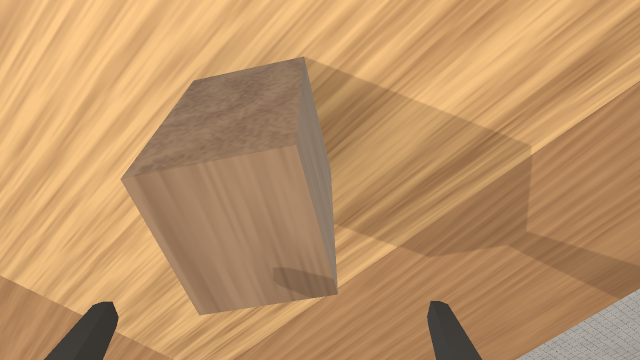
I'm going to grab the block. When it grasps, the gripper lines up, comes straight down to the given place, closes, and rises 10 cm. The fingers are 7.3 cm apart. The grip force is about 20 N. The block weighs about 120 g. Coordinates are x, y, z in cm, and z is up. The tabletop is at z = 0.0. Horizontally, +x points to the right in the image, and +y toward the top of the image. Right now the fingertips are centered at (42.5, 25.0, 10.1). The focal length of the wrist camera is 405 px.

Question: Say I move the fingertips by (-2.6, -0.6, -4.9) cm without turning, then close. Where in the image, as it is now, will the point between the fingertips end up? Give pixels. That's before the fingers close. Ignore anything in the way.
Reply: (210, 204)

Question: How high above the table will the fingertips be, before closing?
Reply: 5.1 cm

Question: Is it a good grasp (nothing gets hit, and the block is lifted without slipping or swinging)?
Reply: No
